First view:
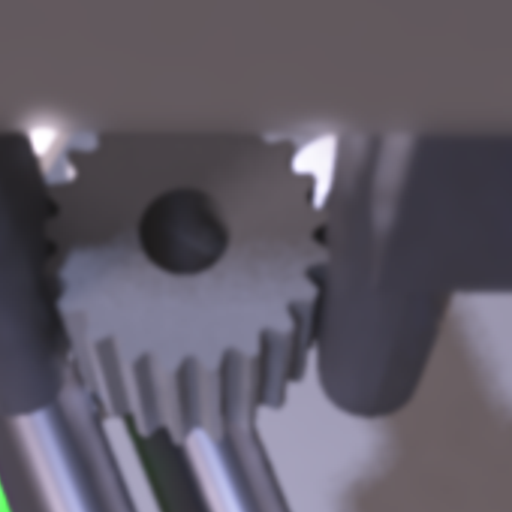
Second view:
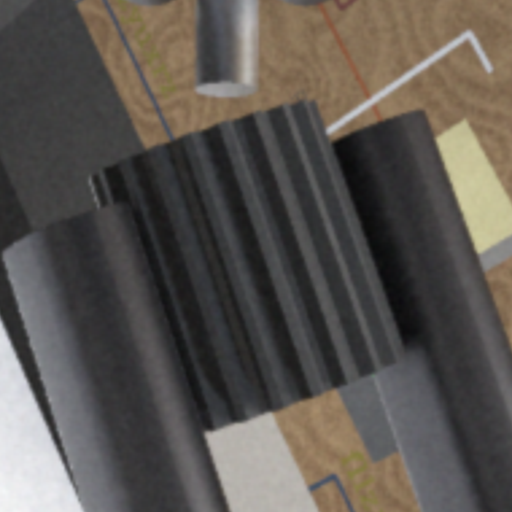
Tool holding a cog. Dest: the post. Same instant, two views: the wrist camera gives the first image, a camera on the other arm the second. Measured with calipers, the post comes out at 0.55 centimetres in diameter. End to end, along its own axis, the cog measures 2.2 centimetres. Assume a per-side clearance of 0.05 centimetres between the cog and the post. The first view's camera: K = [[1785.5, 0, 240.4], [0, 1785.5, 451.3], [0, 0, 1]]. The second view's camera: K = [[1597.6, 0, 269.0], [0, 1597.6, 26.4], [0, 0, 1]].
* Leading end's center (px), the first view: (192, 323)
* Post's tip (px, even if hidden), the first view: (150, 336)
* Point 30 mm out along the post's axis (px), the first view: (279, 207)
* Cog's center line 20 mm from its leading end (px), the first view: (185, 243)
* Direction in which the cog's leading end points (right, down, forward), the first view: [0.00, 0.22, 0.98]
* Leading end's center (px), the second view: (202, 141)
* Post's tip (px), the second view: (226, 89)
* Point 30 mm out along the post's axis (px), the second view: (223, 449)
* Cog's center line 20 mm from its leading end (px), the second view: (280, 368)
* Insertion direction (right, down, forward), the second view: [0.00, -0.97, 0.26]
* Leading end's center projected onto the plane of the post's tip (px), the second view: (203, 87)
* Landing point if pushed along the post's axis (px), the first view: (174, 340)
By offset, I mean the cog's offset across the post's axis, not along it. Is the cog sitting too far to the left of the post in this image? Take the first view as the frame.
No
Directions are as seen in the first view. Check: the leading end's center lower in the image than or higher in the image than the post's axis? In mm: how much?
0 mm
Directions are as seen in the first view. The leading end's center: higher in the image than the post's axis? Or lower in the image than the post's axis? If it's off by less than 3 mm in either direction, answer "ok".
ok
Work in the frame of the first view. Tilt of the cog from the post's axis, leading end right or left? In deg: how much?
Right, 20°
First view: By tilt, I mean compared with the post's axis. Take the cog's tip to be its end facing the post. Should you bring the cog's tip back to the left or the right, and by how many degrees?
The left, 20°
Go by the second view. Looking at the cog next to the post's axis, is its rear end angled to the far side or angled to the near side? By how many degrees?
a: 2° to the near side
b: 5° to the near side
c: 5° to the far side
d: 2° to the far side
c
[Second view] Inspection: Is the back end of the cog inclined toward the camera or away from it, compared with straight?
The back end is inclined 5° away from the camera.
